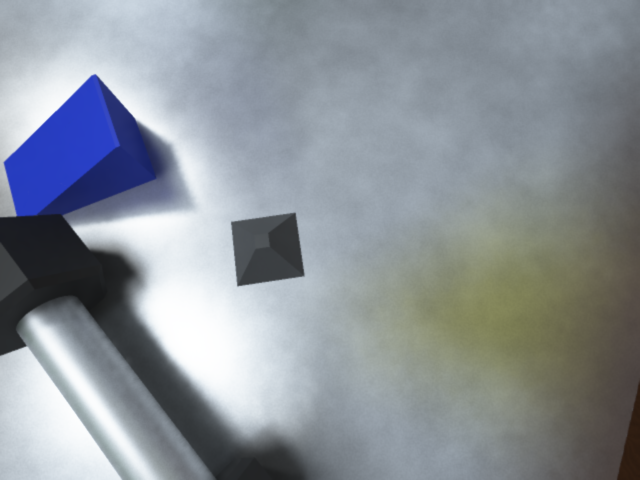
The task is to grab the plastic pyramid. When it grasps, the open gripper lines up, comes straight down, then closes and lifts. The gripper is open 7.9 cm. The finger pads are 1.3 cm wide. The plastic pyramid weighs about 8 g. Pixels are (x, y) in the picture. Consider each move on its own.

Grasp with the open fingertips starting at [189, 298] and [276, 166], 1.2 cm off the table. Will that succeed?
No.

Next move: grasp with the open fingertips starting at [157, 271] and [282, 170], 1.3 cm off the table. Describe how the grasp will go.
The fingers miss it, and close on air.

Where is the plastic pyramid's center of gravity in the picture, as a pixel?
[265, 246]
